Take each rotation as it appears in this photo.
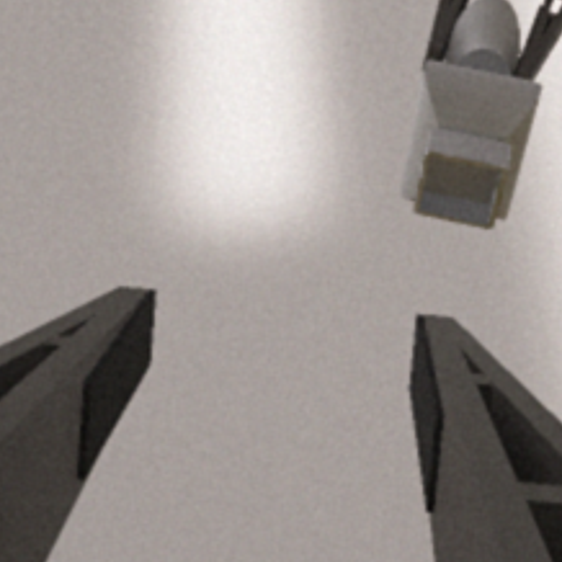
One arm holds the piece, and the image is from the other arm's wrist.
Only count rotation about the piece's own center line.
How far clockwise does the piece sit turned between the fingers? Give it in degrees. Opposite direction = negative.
-4.8
